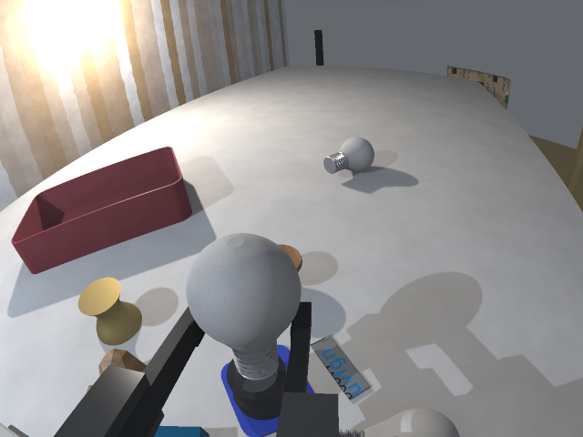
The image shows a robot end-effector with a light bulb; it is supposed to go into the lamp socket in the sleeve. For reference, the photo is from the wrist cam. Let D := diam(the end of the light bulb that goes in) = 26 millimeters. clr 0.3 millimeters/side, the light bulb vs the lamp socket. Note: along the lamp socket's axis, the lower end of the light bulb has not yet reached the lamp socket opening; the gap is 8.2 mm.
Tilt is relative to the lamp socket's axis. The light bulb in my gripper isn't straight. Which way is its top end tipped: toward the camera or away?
Away from the camera.

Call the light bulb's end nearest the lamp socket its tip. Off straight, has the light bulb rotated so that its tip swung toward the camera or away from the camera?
Toward the camera

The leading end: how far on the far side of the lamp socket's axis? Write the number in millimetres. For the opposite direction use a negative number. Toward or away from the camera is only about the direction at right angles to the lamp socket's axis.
+1.2

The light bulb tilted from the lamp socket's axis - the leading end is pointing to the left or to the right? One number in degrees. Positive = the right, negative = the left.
-4

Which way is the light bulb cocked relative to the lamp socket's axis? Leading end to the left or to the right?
Left
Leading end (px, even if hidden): [257, 363]
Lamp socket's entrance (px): [255, 372]
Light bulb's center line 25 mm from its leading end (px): [252, 336]
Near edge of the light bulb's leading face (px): [263, 379]
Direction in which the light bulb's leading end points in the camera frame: [0.05, 0.88, 0.48]
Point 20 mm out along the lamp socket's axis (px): [250, 357]
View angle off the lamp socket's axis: 27°
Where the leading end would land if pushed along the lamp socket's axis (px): [259, 369]
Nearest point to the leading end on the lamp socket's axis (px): [253, 366]
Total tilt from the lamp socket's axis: 8°
